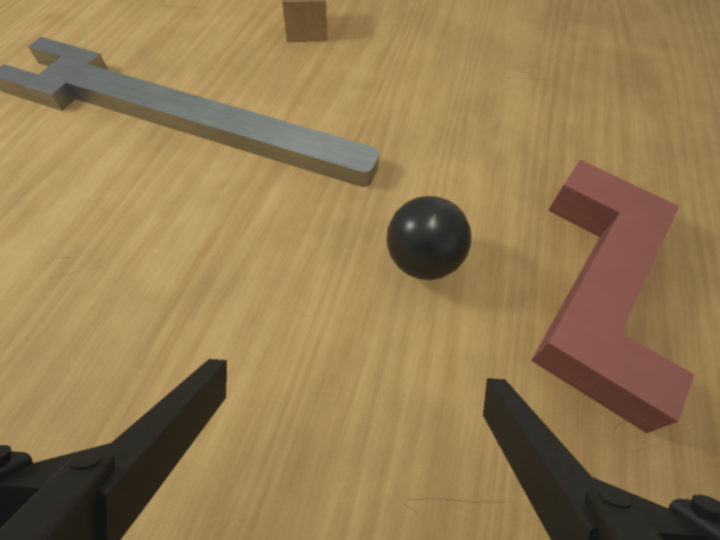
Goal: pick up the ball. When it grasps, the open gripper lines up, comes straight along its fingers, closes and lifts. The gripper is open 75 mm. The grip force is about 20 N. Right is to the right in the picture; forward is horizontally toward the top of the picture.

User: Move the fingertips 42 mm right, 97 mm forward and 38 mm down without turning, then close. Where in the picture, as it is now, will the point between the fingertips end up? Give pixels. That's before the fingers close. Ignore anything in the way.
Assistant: (443, 211)

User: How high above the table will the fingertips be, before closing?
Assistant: 45 mm

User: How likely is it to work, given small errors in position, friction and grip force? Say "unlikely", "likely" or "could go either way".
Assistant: unlikely

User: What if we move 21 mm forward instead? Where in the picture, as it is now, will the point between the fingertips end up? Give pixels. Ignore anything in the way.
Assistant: (355, 322)

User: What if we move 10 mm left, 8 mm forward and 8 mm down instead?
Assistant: (323, 369)

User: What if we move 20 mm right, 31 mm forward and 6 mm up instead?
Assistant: (420, 286)

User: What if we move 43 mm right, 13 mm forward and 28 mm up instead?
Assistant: (527, 306)
